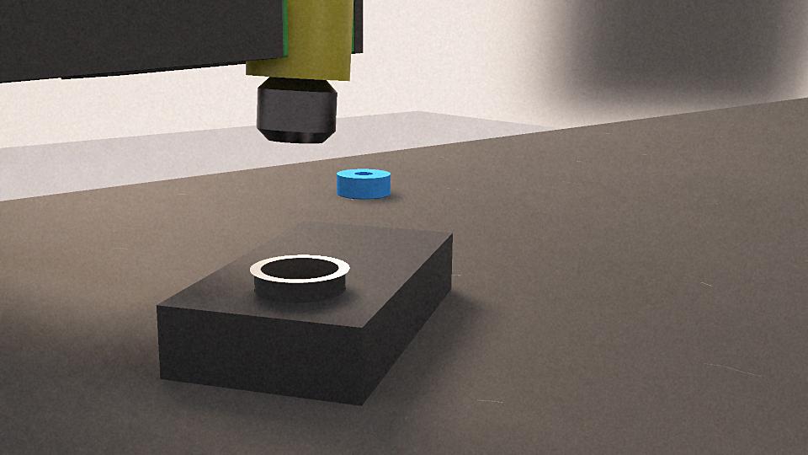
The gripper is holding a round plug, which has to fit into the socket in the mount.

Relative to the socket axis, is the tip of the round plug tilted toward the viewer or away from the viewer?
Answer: Toward
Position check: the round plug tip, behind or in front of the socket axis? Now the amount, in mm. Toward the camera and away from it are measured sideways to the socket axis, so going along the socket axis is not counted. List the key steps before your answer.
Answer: Tip at (295, 141), socket at (300, 268)
Gap along the axis ≈ 29.4 mm
Pushed straight in, it lands at (297, 267)
Its miss has a component of 1.3 px away from the viewer
Scale that way ≈ 1.19 px/mm
Offset = 1.3 / 1.19 = 1.1 mm
So: Behind, 1.1 mm
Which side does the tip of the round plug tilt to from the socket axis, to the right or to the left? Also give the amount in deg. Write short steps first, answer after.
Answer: Tip at (295, 141)
30 mm back along its center line: (300, 4)
If it were straight, that would be at (293, 3)
The difference has a component of 7.3 px to the right
At about 4.62 px/mm, that's 7.3 / 4.62 = 1.6 mm
Its top leans asin(1.6 / 30) = 3° that way, so its tip points to the left
So: Left, 3°
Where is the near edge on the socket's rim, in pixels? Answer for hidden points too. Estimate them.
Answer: (300, 279)
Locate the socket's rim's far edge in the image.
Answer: (299, 257)
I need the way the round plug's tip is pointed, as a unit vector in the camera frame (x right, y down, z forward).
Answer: [-0.06, 0.98, 0.17]
